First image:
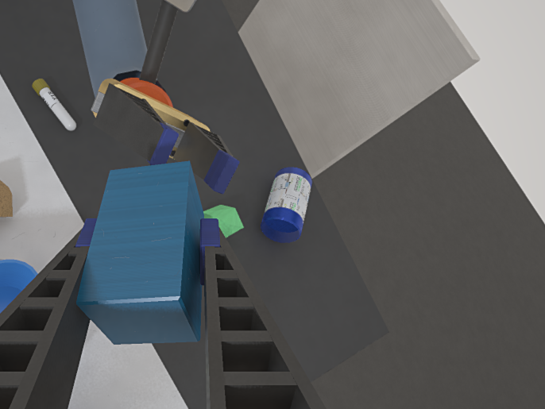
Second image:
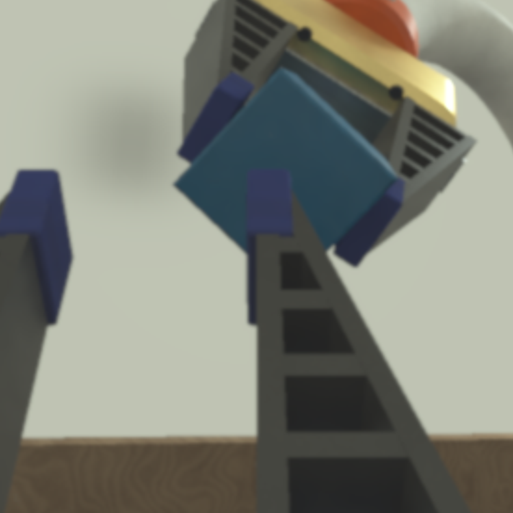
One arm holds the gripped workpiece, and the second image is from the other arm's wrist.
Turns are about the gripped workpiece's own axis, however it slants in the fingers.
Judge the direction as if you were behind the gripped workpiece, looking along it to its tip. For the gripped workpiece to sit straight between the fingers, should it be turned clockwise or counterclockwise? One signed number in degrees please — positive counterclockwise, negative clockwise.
-11
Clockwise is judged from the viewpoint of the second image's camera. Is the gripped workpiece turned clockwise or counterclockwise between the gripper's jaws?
clockwise
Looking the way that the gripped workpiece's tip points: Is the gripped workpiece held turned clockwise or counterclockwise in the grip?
counterclockwise
